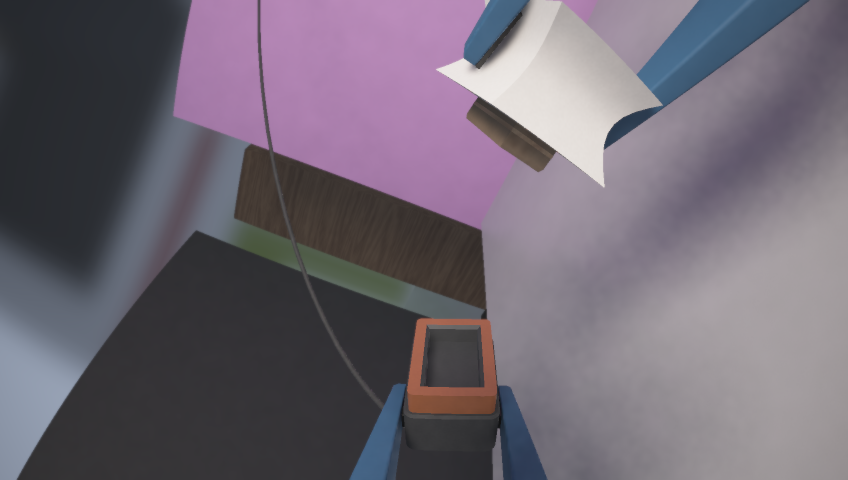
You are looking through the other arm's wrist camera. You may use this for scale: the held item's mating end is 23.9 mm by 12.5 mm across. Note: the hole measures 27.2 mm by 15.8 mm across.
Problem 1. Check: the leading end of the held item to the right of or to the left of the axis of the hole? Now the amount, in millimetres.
Right, 10.7 mm
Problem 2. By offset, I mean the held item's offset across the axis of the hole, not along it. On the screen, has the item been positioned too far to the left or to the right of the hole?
It has been positioned too far to the right.
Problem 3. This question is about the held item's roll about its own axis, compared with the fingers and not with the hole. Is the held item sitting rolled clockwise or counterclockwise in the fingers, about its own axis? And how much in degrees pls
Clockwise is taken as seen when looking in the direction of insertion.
Counterclockwise, 10 degrees
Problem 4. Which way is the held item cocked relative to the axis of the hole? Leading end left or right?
Left
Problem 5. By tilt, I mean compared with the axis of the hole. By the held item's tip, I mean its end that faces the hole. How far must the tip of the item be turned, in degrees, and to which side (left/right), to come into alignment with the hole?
33 degrees, right
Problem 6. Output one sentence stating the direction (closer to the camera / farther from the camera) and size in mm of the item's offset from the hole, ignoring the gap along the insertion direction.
The item is 1.7 mm farther from the camera.
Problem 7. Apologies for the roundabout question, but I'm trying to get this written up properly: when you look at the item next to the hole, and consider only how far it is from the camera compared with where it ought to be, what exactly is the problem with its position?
It's too far from the camera
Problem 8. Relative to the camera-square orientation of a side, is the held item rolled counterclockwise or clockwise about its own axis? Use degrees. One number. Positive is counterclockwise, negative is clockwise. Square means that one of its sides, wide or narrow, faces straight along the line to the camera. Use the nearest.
30
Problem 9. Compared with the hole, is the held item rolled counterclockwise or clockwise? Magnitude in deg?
Counterclockwise, 19 degrees
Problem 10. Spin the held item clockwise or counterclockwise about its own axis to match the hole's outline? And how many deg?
Clockwise, 19 degrees
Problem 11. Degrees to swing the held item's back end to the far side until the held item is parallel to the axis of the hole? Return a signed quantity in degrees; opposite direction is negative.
-6
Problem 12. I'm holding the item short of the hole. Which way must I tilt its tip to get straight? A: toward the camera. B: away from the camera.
B
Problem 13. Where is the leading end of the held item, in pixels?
[499, 143]
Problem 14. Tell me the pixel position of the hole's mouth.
[453, 353]
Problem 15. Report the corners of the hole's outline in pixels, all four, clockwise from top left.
[429, 326], [477, 327], [480, 385], [423, 384]
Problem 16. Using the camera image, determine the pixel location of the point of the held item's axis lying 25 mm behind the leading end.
[558, 59]
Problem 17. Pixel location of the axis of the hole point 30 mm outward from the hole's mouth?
[454, 266]
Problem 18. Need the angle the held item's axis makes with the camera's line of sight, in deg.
87 degrees
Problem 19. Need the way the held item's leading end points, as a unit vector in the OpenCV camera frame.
[-0.54, 0.77, 0.33]
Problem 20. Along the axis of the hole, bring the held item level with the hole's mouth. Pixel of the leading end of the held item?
[488, 351]
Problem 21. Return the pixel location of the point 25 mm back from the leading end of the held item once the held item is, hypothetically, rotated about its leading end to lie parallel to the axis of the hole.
[501, 38]
